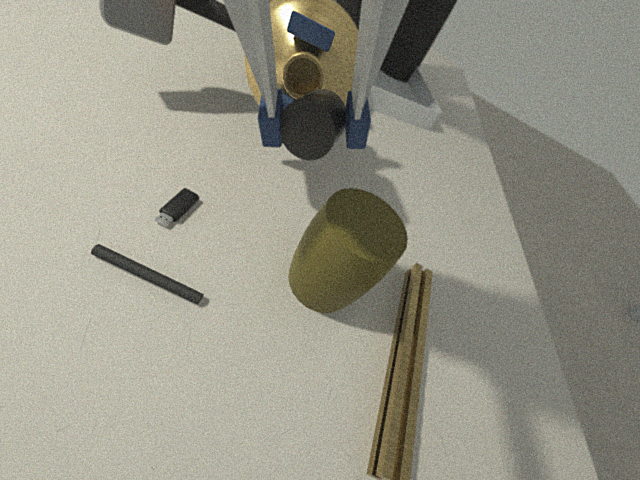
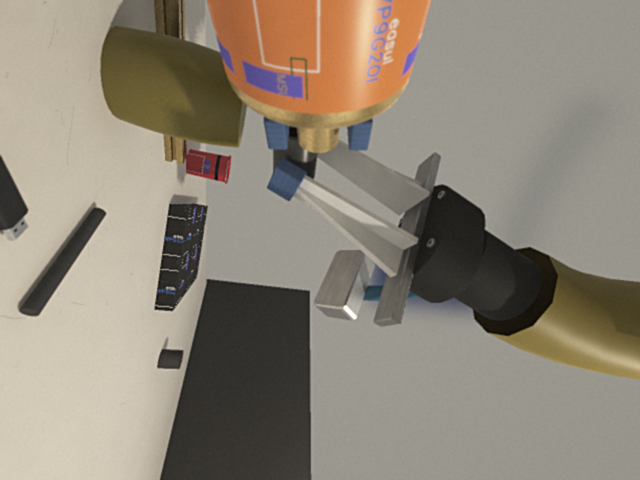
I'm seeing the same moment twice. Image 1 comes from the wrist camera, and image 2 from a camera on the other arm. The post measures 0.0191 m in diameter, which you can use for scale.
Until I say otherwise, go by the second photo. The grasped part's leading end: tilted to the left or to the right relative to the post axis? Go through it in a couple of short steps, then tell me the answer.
Leading end at (296, 129)
20 mm back along its center line: (294, 164)
If it were straight, that would be at (299, 158)
The difference has a component of 4.2 px to the left
At about 1.79 px/mm, that's 4.2 / 1.79 = 2.3 mm
Its back end leans asin(2.3 / 20) = 7° that way, so its leading end points to the right
Answer: Right

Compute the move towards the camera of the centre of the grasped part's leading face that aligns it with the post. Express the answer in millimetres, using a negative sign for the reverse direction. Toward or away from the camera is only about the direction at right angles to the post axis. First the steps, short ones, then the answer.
Leading end at (296, 129), post at (318, 139)
Gap along the axis ≈ 5.6 mm
Pushed straight on, it lands at (296, 119)
Its miss has a component of 20.1 px further from the camera
Scale that way ≈ 1.38 px/mm
Offset = 20.1 / 1.38 = 14.6 mm
Answer: 14.6

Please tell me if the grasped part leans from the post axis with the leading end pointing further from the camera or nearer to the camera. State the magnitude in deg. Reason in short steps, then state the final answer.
Leading end at (296, 129)
20 mm back along its center line: (294, 164)
If it were straight, that would be at (299, 158)
The difference has a component of 6.6 px nearer to the camera
At about 1.28 px/mm, that's 6.6 / 1.28 = 5.2 mm
Its back end leans asin(5.2 / 20) = 15° that way, so its leading end points further from the camera
Answer: 15° further

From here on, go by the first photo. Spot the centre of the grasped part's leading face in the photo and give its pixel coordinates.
(322, 117)

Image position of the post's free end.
(303, 78)

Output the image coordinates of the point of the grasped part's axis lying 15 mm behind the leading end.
(313, 125)

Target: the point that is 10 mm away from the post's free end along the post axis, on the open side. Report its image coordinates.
(302, 81)

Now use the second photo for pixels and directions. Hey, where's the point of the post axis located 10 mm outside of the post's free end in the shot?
(318, 155)

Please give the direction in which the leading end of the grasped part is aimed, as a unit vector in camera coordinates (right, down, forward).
[0.12, -0.72, -0.69]

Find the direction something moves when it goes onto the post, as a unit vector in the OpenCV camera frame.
[0.02, -0.51, -0.86]

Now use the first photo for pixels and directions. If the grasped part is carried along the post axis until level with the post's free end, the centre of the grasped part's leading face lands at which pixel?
(322, 114)

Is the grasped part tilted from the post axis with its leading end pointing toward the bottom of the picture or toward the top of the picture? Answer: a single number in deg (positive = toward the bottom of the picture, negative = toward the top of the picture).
0

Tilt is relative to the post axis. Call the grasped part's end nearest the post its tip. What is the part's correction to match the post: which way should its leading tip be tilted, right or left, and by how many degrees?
Left, 16 degrees

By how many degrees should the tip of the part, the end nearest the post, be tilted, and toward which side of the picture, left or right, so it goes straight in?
16° to the left
